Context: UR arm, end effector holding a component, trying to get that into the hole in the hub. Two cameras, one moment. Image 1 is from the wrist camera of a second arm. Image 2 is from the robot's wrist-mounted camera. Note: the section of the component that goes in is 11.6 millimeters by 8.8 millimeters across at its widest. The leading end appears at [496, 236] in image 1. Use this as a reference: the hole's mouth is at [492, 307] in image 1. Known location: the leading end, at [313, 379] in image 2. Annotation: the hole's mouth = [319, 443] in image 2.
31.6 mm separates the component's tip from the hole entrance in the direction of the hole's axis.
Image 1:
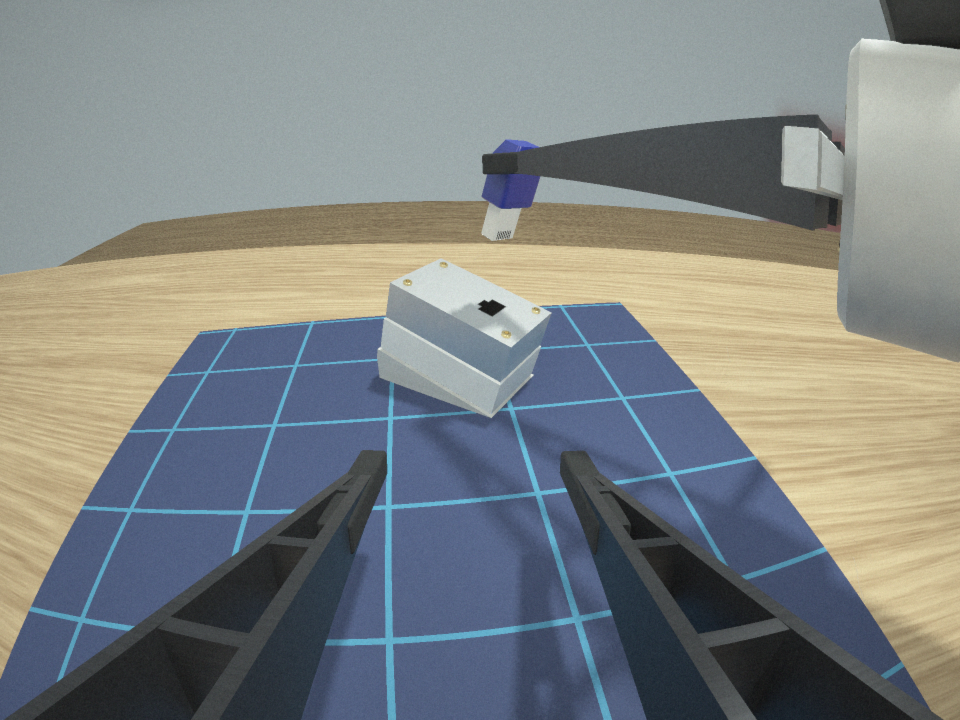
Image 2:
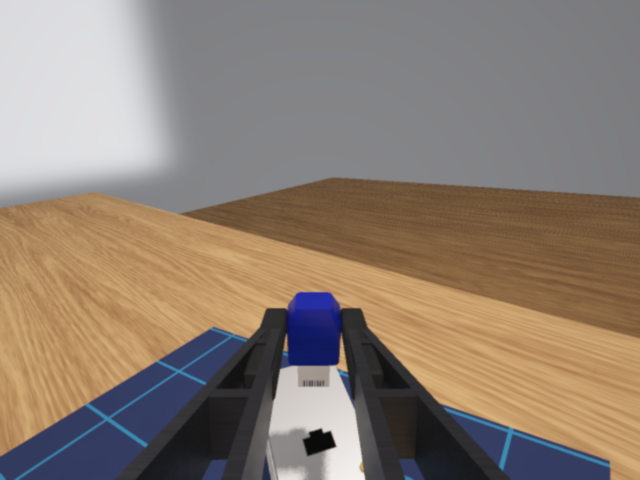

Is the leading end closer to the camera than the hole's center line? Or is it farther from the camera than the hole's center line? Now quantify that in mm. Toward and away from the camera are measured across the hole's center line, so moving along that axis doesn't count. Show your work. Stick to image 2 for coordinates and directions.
Image 2: leading end at [313, 379], hole at [319, 443]
Image 1: leading end at [496, 236], hole at [492, 307]
Let g be the gap along the axis, d the offset away from image 2's camera, and s the offset to the right in image 2
s ≈ -1.6 mm
In image 2 it looks 21.3 mm out along the axis: 0.51 g + 0.86 d + 0.01 s = 21.3
In image 1 it looks 28.5 mm out along the axis: 0.86 g + 0.32 d + 0.39 s = 28.5
Solving: g = 31.6 mm, d = 6.0 mm
So: Farther, 6.0 mm
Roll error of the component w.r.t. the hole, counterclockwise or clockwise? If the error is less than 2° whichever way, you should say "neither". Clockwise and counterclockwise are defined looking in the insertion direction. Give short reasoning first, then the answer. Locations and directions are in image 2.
Across its leading end, its midline runs from [298, 379] to [328, 379]
Matched to the hole, that would run from [298, 383] to [328, 376]
So it's rolled about 17° clockwise
So: Clockwise
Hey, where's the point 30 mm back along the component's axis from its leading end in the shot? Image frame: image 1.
[516, 166]
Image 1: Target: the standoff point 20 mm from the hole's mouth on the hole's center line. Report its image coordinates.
[503, 267]
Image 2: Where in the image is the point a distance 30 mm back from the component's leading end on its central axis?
[313, 322]
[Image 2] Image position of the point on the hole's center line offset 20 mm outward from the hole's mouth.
[318, 412]
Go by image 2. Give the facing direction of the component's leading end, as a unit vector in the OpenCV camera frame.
[-0.01, 0.85, 0.52]
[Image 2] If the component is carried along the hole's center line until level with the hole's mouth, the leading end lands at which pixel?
[315, 429]
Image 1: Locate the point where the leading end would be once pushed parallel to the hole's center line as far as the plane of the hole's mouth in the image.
[480, 301]
